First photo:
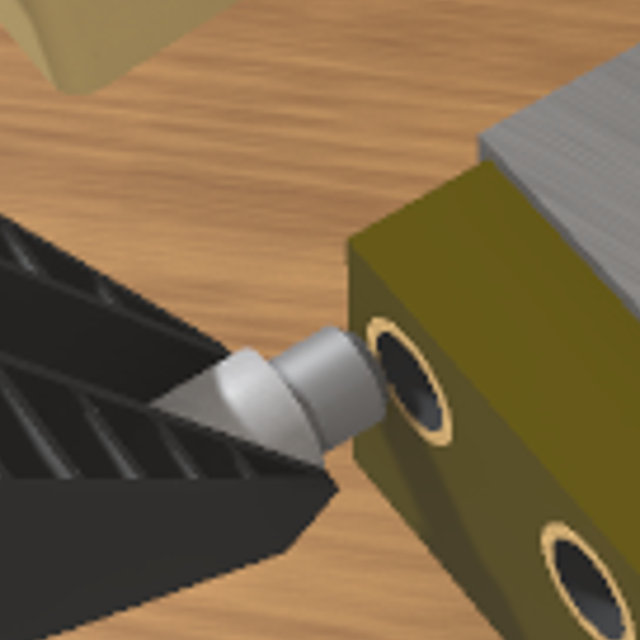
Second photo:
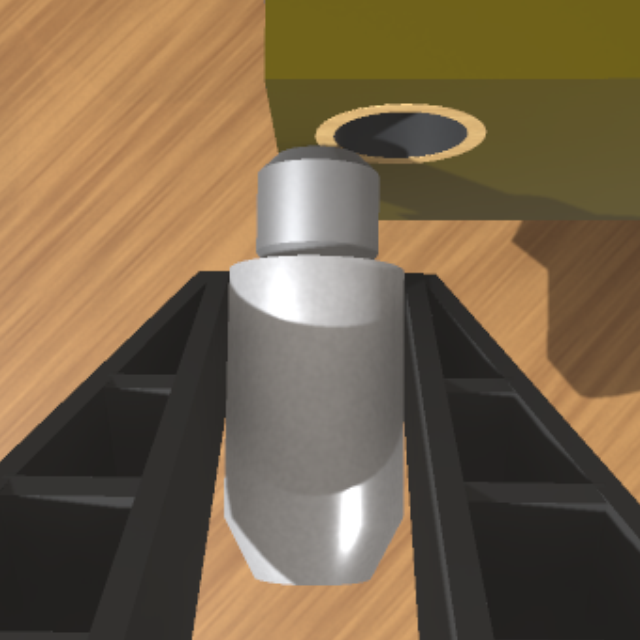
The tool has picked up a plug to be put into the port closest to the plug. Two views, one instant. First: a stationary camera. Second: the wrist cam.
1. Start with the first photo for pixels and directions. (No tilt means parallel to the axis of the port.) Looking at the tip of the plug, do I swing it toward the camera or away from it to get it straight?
Away
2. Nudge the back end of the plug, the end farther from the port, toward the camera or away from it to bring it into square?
Toward the camera
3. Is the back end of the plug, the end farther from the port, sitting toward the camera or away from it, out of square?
Away from it
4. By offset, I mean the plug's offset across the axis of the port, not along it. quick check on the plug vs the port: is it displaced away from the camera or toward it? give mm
away from the camera, 10.7 mm
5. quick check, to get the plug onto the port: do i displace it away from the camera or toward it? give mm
toward the camera, 10.7 mm
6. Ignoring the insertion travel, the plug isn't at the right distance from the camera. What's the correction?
Bring it closer to the camera.
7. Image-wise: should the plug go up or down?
Down
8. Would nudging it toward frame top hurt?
Yes
